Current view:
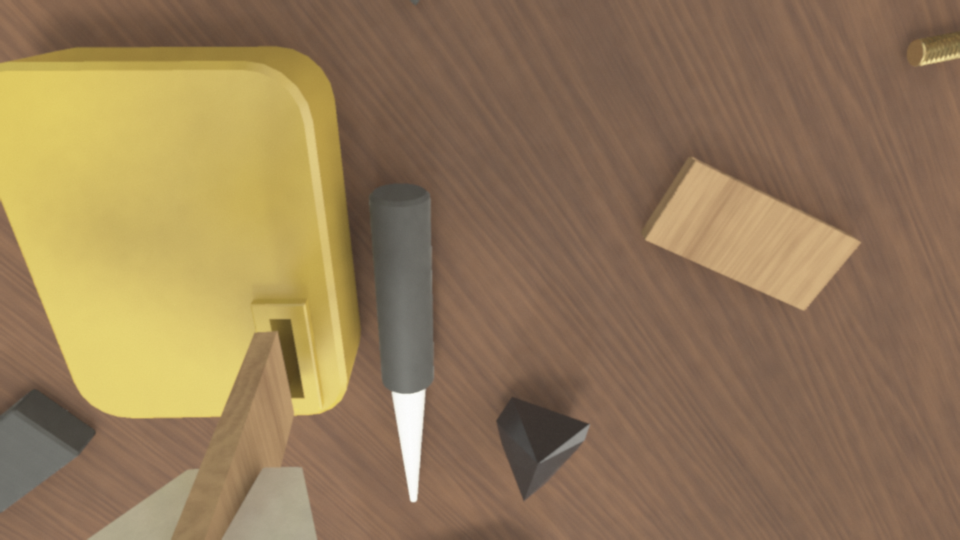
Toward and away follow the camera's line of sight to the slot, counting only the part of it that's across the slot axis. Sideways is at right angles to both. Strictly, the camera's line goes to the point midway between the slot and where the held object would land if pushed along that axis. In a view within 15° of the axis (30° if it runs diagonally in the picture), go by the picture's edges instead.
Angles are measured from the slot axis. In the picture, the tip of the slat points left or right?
left
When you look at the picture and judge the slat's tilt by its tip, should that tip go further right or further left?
The tip should go further right.
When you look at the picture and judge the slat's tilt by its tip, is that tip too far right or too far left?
The tip is too far left.
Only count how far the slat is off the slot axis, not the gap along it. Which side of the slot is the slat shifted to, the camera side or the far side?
The camera side, 4.2 mm.
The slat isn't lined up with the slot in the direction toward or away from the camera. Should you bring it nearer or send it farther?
Farther
